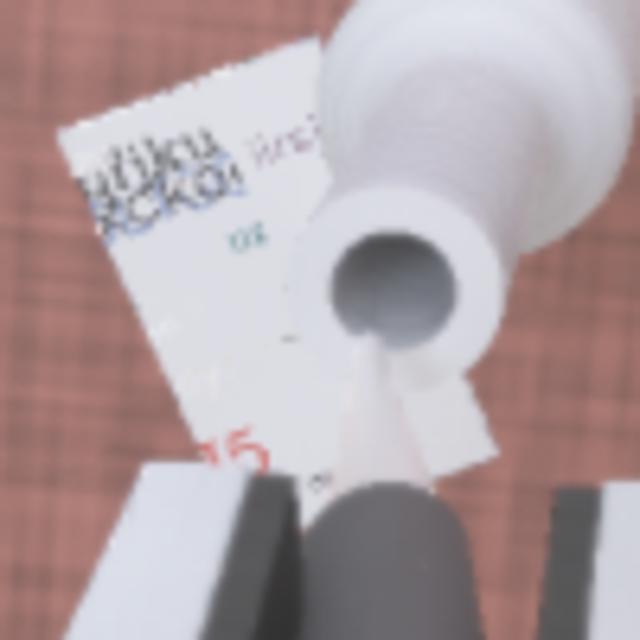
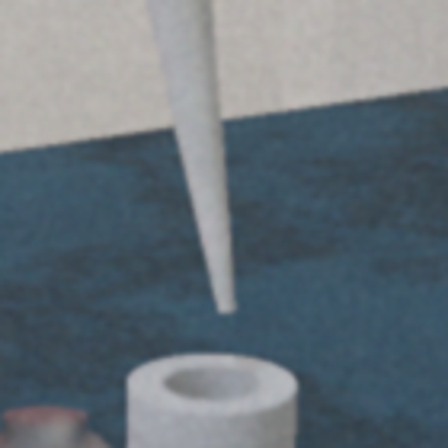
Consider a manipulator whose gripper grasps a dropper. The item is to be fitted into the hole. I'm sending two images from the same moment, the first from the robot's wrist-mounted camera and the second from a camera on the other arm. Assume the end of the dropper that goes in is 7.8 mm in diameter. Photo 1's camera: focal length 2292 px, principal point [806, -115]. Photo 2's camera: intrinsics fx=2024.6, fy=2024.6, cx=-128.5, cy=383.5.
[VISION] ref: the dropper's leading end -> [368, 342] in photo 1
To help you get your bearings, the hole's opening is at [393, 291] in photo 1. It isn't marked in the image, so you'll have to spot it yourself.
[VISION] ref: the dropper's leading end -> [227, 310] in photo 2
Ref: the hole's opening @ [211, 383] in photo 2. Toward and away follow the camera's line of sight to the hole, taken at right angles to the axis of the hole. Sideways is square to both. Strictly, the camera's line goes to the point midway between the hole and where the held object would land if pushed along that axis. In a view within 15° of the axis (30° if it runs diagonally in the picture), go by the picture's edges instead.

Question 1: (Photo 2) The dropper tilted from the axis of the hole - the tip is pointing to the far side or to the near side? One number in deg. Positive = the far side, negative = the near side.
-6
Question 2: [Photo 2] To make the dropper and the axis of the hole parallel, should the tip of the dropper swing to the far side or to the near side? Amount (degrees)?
Far side, 6 deg
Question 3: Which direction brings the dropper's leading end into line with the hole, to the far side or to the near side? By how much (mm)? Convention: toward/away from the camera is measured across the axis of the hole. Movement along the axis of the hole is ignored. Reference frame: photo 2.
0 mm
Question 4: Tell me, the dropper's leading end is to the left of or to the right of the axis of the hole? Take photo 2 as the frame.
Right
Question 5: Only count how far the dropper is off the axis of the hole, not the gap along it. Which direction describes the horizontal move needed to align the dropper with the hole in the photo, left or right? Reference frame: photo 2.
Left
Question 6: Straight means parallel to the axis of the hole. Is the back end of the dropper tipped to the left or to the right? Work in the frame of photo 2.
left
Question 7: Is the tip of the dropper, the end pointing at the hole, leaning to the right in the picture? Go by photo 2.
Yes
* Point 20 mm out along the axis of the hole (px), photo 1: [349, 391]
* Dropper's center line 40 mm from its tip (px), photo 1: [383, 552]
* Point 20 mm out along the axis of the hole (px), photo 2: [214, 190]
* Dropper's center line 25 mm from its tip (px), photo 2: [188, 60]
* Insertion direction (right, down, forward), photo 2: [0.04, 0.93, 0.36]
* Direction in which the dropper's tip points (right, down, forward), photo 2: [0.19, 0.95, 0.23]
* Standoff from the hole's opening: 8 mm
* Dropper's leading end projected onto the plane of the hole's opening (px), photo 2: [225, 382]
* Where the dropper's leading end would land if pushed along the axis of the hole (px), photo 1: [385, 306]
